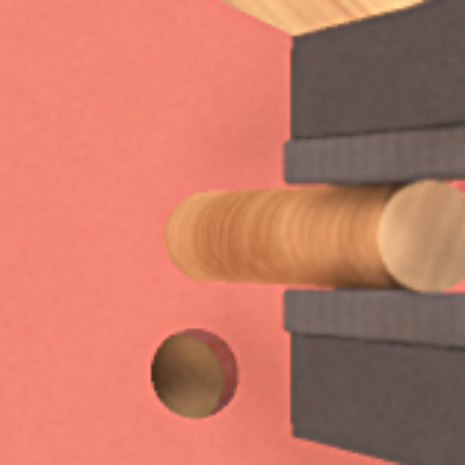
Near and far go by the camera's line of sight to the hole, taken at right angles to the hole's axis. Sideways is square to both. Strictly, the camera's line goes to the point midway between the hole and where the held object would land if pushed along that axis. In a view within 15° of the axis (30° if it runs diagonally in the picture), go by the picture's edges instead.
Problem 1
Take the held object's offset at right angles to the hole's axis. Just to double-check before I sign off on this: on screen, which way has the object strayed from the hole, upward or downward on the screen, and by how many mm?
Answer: Upward, 5.6 mm

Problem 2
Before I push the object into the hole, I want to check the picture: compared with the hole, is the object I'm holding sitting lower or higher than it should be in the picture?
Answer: higher

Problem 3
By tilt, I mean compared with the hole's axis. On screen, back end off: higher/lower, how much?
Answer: Lower, 8°

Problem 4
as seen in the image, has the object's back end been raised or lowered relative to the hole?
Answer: it's been lowered.

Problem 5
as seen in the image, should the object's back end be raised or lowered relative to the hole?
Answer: it should be raised.
